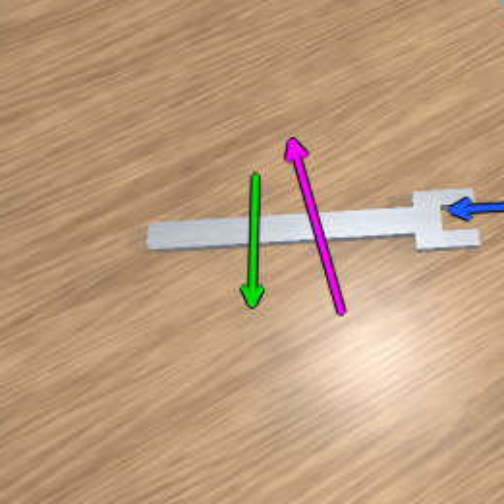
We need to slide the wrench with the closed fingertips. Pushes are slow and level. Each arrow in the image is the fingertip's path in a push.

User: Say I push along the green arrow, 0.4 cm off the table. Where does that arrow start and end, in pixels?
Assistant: From (255, 176) to (252, 304)

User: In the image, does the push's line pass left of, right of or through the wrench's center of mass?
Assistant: Left of it

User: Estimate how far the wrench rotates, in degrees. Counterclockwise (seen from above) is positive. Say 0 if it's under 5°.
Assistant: 33
